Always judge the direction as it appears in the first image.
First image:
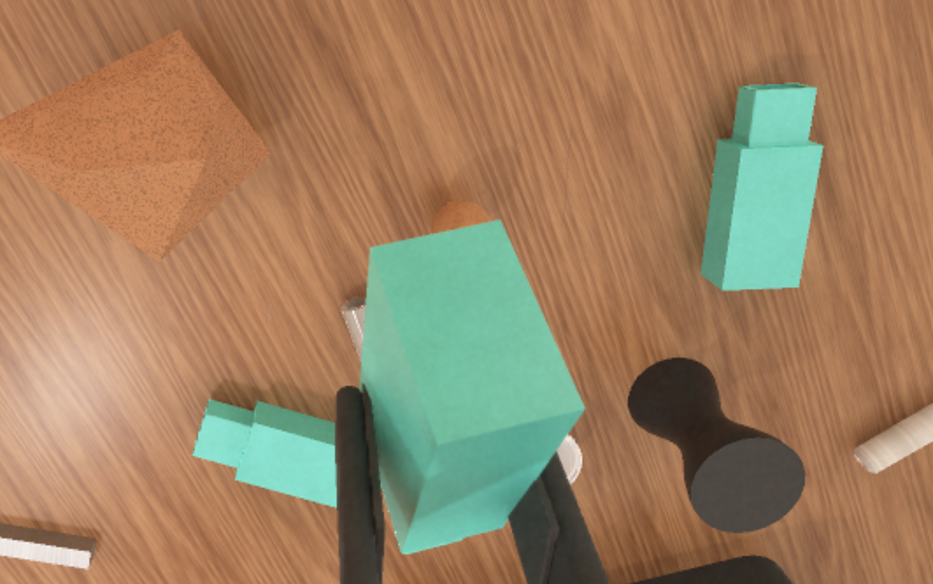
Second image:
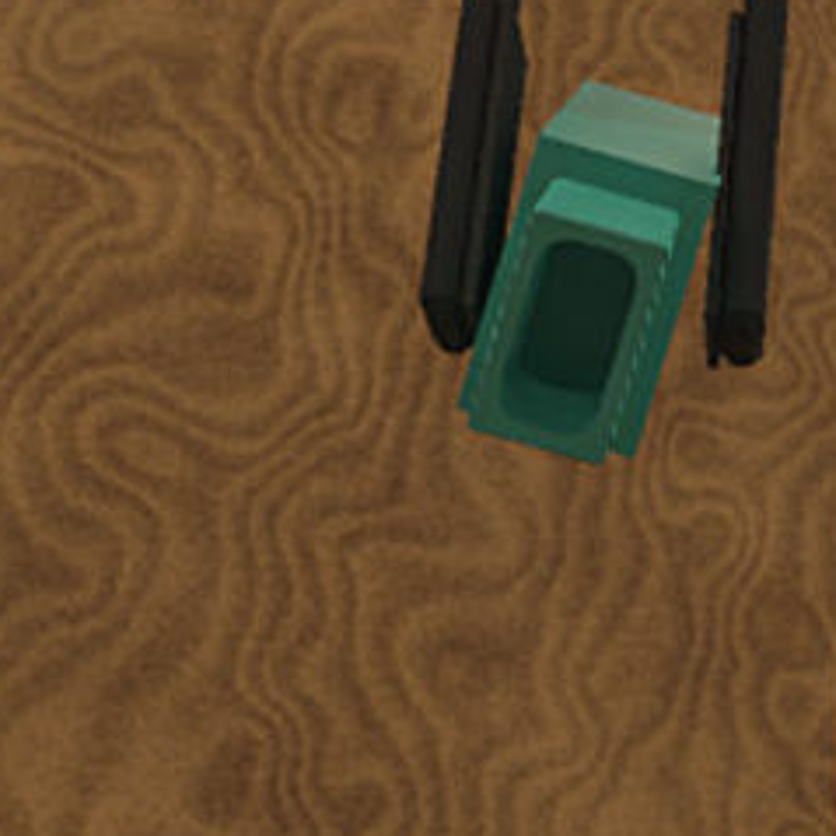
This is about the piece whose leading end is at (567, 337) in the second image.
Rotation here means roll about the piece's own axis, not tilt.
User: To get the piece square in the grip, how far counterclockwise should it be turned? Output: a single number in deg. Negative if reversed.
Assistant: -13.7

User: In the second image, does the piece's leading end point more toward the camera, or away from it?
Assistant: toward

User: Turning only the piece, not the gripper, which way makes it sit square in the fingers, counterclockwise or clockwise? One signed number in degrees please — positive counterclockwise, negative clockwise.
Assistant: -13.7
